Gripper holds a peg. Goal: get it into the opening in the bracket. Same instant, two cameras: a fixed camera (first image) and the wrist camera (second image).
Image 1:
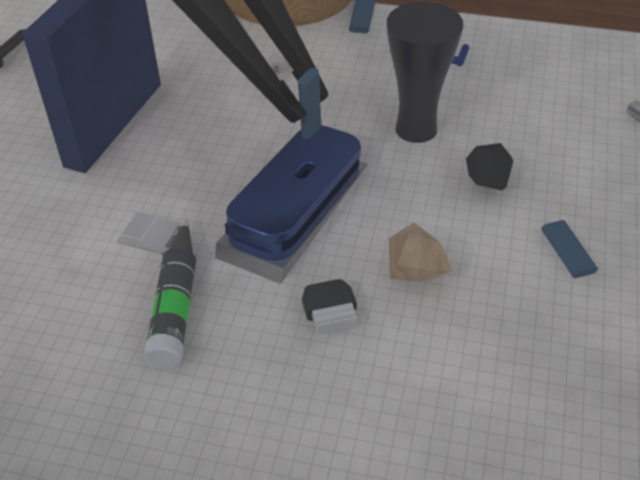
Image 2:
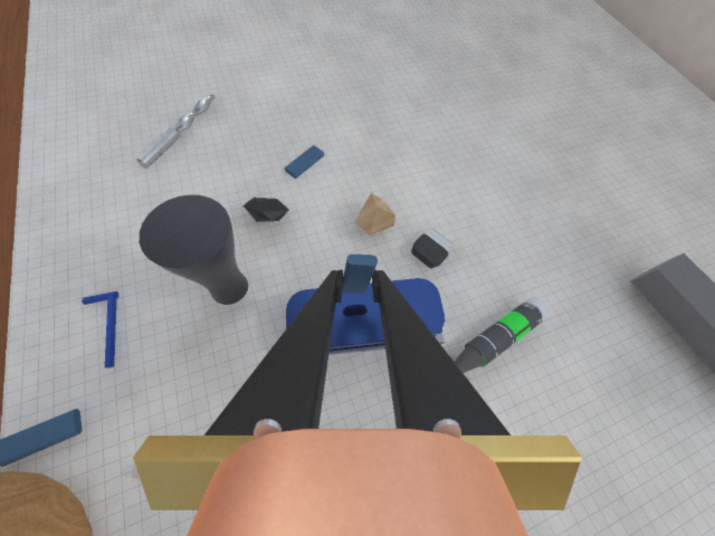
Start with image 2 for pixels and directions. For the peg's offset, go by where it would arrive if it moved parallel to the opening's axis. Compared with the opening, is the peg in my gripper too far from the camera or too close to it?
It's too far from the camera.
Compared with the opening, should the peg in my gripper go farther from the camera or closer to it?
It should go closer to the camera.
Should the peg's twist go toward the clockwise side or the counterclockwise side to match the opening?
counterclockwise
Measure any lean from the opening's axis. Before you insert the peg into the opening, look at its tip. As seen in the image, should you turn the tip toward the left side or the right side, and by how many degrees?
The right side, 7 degrees
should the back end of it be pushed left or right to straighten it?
left
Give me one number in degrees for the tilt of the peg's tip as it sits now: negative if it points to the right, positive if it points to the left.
+7°
